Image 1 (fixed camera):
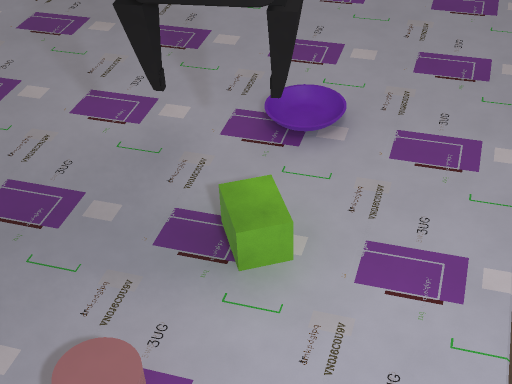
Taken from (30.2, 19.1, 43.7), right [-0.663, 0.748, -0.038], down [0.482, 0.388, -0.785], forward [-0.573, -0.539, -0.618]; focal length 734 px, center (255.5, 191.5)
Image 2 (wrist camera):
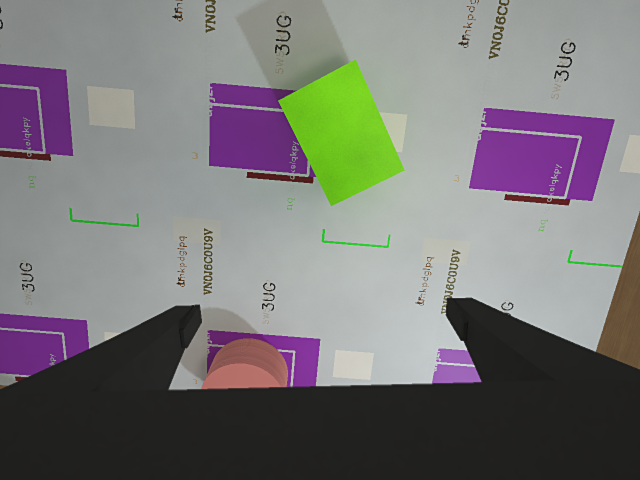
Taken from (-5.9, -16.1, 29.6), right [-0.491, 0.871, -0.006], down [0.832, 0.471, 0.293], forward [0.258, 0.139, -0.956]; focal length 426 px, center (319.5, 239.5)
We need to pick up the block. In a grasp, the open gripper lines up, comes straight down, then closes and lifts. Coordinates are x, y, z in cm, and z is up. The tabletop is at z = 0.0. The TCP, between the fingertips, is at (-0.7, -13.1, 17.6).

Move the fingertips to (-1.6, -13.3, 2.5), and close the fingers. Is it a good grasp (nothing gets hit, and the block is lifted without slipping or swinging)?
No

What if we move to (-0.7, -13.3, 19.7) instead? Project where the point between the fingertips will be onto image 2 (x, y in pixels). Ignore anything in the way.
(317, 343)

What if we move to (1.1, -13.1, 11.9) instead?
(303, 284)

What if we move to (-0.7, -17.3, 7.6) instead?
(253, 188)

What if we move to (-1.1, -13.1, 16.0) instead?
(328, 280)
